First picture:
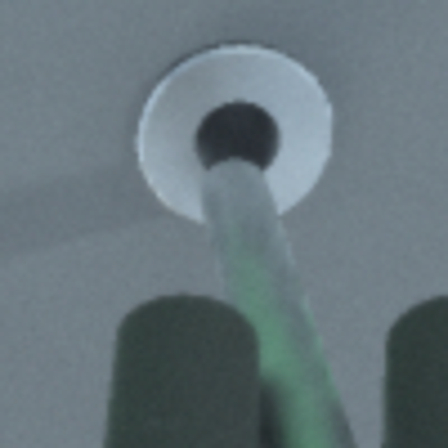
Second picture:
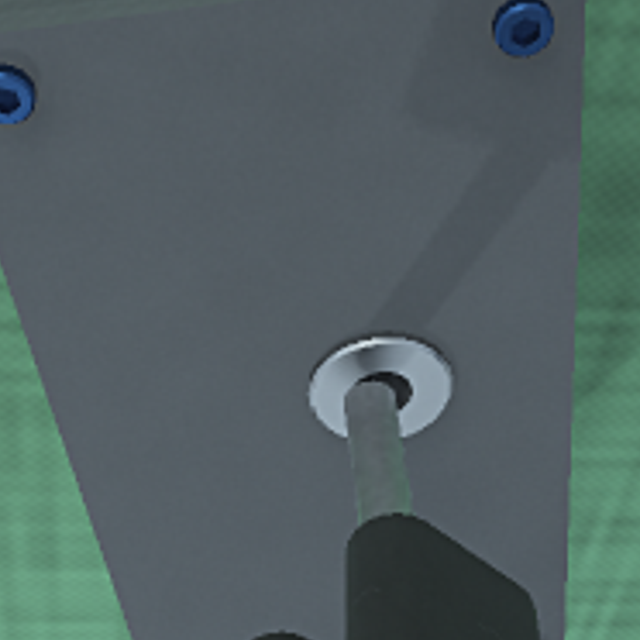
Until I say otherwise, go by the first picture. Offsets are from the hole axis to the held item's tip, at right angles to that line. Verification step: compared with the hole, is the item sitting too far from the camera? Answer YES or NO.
YES
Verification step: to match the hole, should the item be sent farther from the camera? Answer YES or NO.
NO
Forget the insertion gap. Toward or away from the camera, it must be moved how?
Toward the camera
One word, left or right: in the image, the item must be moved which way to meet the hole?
right
